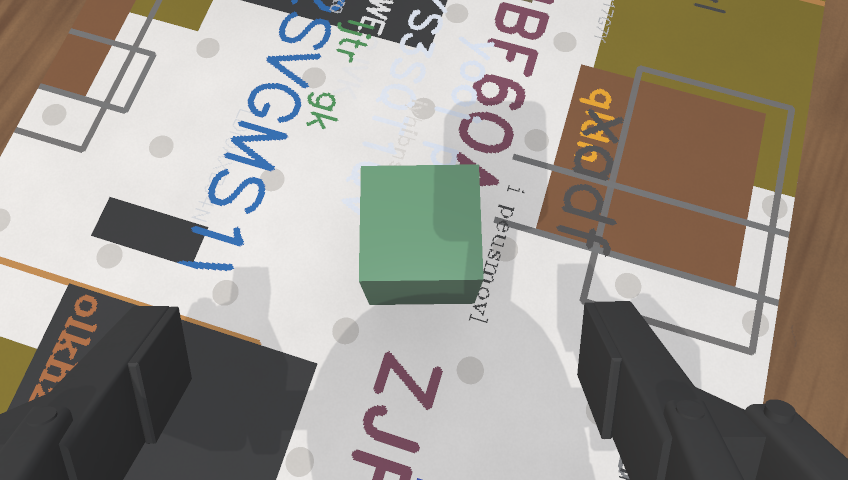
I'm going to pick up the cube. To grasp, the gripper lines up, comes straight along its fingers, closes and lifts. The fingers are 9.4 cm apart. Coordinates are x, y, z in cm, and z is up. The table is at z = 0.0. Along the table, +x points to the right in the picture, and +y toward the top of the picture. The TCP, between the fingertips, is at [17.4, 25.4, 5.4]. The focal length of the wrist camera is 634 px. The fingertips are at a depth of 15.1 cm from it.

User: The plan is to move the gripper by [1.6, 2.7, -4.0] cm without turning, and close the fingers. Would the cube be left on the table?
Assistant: No

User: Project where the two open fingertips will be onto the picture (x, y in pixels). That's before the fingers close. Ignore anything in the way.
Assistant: [294, 274] and [595, 271]

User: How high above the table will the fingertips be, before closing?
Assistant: 1.3 cm
